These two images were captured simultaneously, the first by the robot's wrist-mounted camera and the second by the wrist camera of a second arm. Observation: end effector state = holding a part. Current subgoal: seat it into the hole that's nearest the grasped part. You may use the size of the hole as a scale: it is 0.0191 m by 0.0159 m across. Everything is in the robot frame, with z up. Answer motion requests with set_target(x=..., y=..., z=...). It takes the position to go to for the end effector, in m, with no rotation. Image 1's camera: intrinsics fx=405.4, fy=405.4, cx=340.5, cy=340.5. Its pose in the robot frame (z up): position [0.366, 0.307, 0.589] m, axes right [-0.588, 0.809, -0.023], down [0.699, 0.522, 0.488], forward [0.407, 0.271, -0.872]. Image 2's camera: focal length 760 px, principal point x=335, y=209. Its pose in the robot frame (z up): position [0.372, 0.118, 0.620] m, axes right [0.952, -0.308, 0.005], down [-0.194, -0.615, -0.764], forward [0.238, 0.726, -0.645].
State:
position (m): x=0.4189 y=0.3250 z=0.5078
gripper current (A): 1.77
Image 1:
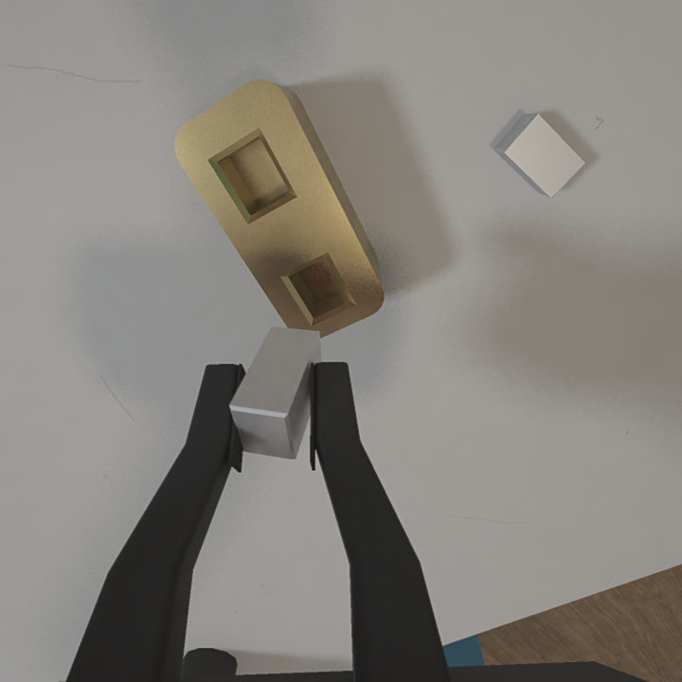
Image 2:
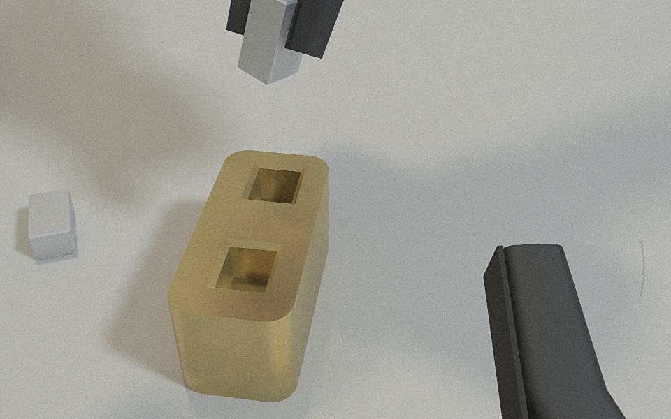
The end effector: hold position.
set_target(x=0.4189, y=0.3250, z=0.5078)
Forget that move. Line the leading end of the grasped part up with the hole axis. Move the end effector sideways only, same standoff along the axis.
set_target(x=0.4197, y=0.3280, z=0.5078)
